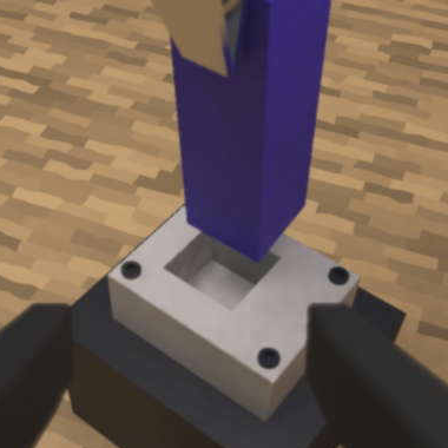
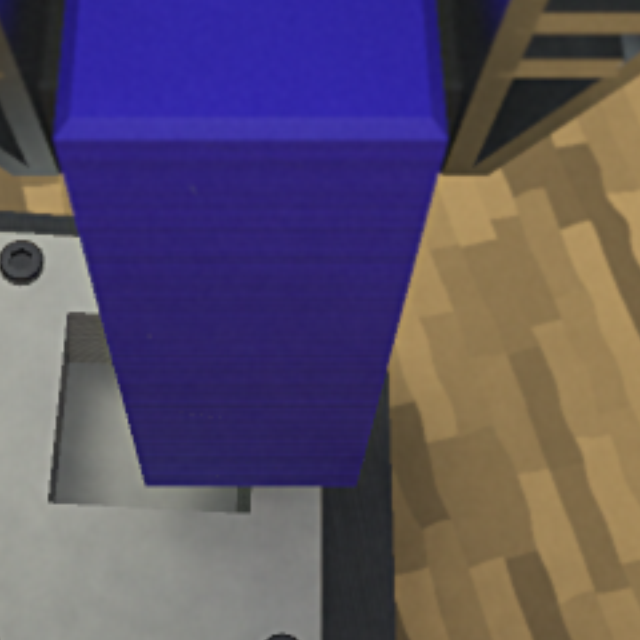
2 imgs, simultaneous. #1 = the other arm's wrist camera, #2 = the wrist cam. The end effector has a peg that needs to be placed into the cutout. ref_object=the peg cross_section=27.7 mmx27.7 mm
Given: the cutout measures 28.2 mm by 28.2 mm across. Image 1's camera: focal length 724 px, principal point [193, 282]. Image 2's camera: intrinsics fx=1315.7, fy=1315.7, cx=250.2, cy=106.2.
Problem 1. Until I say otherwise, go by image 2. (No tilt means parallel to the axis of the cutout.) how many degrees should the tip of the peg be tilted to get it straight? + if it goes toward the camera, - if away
+1.5°
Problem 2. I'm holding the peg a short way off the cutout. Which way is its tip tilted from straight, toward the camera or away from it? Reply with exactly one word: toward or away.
away
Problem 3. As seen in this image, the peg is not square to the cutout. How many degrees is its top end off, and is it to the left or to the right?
6.1 degrees, to the left
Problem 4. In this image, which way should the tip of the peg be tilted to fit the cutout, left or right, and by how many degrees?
Left, 6.1 degrees
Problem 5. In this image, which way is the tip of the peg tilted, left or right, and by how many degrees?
Right, 6.1 degrees
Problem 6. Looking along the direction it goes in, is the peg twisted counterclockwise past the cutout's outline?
Yes.
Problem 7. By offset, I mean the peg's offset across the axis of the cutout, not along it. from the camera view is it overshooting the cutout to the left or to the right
to the right
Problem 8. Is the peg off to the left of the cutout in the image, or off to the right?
It's off to the right.
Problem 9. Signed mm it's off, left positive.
-12 mm
